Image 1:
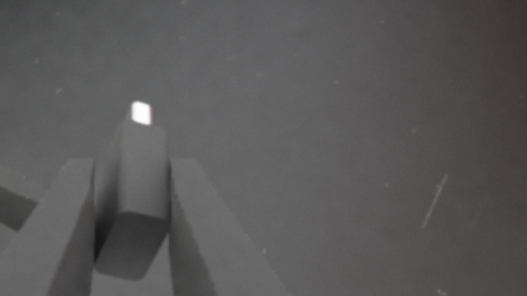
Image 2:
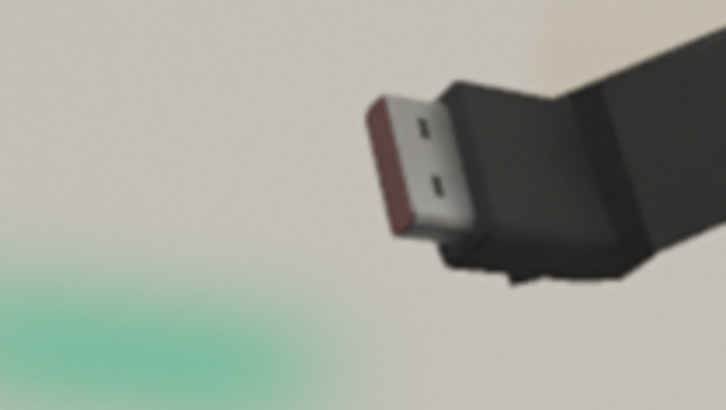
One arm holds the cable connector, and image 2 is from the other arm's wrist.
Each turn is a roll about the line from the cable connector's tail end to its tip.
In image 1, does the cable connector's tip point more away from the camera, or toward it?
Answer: away

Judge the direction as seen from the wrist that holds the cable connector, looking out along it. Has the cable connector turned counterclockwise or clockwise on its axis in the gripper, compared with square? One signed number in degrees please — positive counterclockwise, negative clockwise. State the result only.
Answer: -19

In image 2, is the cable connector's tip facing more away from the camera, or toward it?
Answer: toward
